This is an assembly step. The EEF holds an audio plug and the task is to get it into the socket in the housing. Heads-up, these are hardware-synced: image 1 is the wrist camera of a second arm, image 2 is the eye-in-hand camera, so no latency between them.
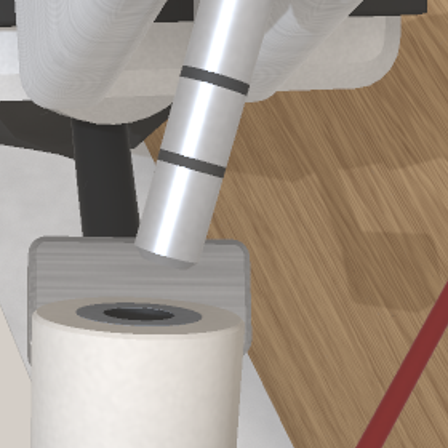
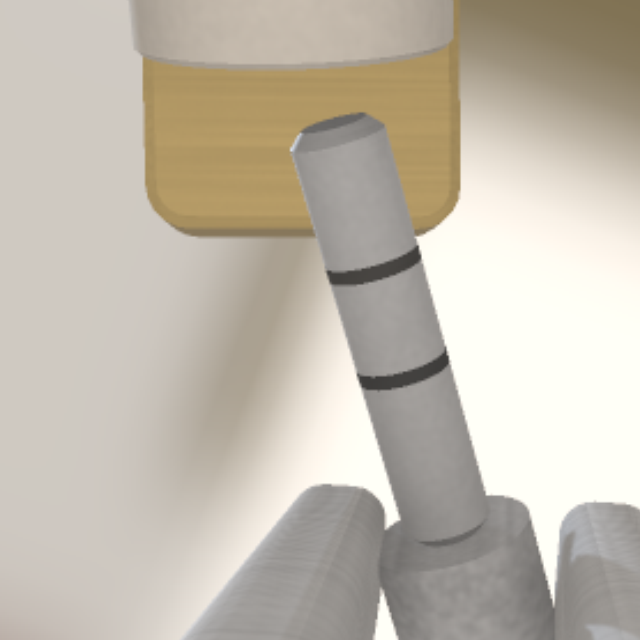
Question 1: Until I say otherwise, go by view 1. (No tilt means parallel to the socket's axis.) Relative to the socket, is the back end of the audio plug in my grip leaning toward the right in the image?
Yes
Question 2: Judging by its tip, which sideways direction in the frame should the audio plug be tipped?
Right
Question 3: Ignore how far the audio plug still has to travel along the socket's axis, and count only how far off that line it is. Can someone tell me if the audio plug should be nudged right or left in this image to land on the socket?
It should be nudged left.
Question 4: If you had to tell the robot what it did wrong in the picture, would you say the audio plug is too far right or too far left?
I'd say it's too far right.
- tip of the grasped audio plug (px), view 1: x=163, y=263
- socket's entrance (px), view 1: x=138, y=314
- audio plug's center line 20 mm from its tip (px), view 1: x=224, y=47
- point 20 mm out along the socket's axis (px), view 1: x=147, y=93
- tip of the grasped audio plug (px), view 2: x=333, y=123
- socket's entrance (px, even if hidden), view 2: x=295, y=46
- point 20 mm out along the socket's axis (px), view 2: x=312, y=343
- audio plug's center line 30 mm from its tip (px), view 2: x=450, y=531
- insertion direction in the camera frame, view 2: [-0.01, -0.92, -0.39]
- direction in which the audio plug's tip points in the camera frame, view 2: [-0.24, -0.90, -0.37]
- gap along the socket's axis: 4.8 mm
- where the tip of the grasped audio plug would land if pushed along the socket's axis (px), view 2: x=329, y=47
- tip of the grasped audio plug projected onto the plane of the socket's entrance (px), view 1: x=161, y=313
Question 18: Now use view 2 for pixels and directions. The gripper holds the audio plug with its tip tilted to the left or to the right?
The tip is tilted to the left.
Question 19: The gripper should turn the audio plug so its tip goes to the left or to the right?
So the tip goes to the right.
